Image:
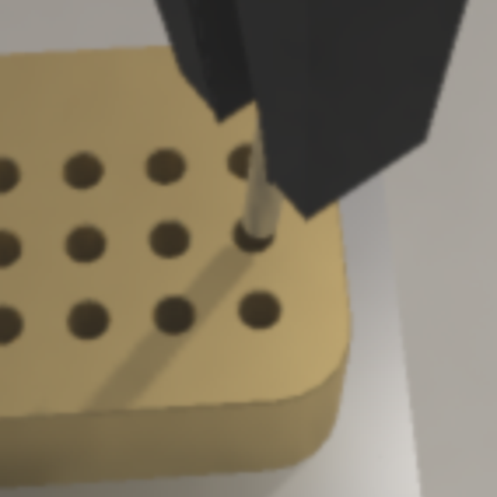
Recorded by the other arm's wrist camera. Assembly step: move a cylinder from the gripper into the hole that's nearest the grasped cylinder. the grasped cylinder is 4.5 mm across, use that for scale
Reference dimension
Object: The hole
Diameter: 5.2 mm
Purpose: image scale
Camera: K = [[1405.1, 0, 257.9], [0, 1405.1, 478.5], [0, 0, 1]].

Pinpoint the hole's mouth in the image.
(253, 233)
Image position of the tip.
(260, 220)
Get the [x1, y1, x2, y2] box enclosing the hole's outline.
[232, 215, 273, 251]
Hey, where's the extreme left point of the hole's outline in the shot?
(232, 233)
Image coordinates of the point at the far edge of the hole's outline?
(253, 215)
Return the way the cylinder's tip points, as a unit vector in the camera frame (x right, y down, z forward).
[-0.06, 0.16, 0.99]
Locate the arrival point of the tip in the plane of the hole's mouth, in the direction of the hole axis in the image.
(259, 237)
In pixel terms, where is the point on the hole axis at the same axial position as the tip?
(253, 216)
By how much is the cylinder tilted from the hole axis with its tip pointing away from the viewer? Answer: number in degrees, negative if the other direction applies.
+11
